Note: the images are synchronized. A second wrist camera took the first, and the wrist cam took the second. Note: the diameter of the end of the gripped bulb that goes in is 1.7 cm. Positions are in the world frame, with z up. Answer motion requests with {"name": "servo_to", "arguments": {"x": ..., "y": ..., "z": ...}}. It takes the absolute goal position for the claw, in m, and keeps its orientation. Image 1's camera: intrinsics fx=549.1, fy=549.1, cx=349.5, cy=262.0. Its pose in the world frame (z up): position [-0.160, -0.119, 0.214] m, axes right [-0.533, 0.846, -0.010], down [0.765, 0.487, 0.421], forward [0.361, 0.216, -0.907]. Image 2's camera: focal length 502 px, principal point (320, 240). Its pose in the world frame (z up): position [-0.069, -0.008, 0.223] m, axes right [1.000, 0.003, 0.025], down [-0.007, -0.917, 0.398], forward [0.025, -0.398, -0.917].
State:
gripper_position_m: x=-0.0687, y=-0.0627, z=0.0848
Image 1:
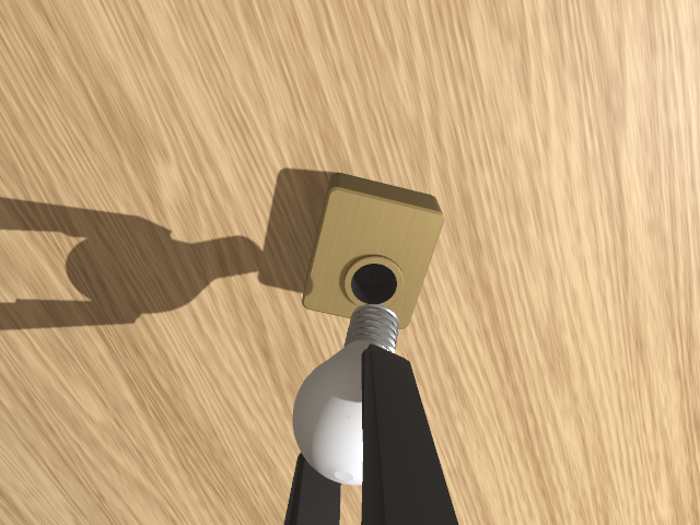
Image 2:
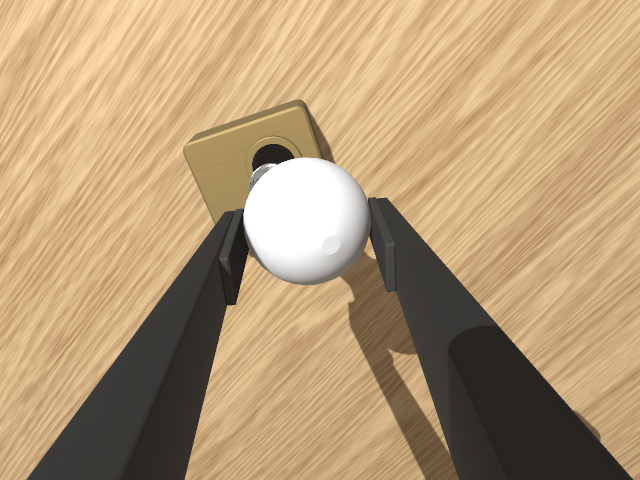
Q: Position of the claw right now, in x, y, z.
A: x=-0.0687, y=-0.0627, z=0.0848

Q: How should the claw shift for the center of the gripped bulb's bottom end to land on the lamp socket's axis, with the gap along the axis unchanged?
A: {"name": "servo_to", "arguments": {"x": -0.0689, "y": -0.0626, "z": 0.0848}}

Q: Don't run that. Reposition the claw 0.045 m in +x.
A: {"name": "servo_to", "arguments": {"x": -0.0237, "y": -0.0627, "z": 0.0848}}
